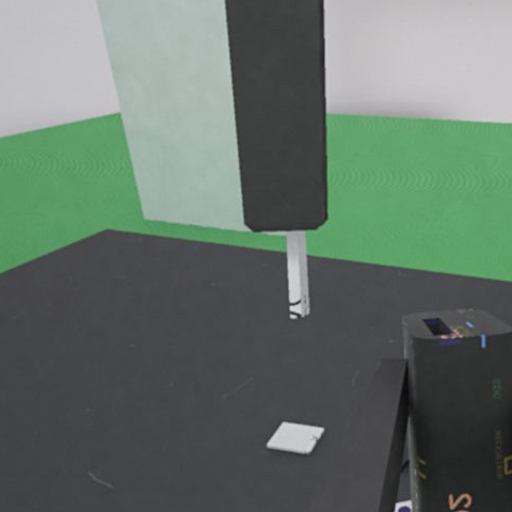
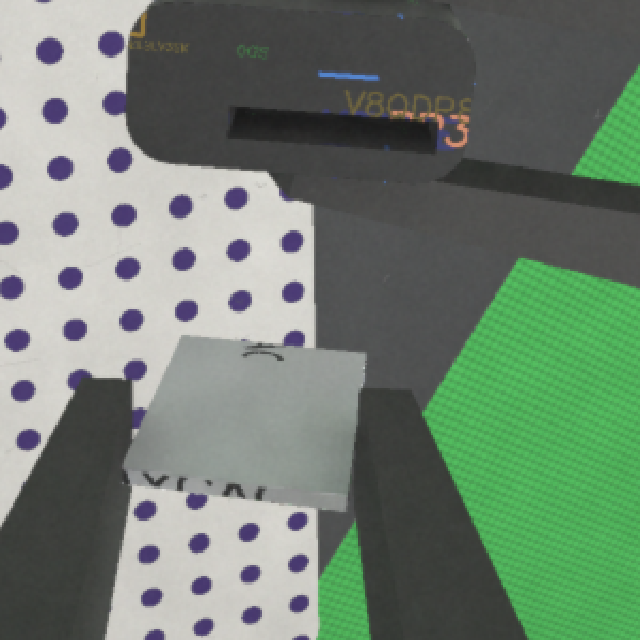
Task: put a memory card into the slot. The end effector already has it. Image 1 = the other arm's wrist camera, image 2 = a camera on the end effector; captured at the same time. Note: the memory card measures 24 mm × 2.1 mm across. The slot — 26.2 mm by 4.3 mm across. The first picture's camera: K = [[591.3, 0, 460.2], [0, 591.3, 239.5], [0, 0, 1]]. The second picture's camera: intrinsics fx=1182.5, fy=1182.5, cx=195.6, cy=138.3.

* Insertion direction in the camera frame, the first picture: [0.05, 1.00, 0.00]
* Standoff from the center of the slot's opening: 3.5 mm
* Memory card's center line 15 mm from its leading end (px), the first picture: x=297, y=248
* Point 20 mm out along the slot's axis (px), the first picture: x=432, y=234
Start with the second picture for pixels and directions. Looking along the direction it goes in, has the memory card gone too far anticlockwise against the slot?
Yes
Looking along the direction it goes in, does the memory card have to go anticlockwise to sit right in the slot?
No
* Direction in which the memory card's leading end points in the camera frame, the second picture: [0.19, -0.29, 0.94]
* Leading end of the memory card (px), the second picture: x=272, y=350
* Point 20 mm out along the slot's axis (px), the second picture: x=331, y=180
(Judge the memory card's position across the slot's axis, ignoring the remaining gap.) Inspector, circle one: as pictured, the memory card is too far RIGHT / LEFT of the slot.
Left
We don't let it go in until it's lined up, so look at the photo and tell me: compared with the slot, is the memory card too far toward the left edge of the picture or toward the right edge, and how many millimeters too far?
Toward the left edge, 5.5 mm
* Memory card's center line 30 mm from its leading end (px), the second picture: x=235, y=479
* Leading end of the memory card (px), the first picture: x=300, y=315
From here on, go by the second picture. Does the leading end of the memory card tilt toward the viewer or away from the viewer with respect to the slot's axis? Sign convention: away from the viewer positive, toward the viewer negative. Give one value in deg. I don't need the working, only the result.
-1
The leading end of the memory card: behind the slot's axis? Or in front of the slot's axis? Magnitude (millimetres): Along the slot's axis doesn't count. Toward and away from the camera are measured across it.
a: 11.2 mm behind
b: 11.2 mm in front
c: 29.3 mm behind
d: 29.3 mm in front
c
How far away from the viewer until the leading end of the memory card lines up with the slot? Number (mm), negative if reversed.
-29.3
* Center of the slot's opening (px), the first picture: x=436, y=325
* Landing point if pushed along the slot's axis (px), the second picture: x=273, y=338
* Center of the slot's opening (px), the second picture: x=332, y=129
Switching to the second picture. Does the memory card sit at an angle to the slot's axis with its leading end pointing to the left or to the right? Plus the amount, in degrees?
Right, 5°
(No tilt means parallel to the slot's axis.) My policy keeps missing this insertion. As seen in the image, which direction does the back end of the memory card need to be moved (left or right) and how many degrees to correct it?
Right, 5 degrees
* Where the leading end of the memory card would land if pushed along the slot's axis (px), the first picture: x=301, y=331
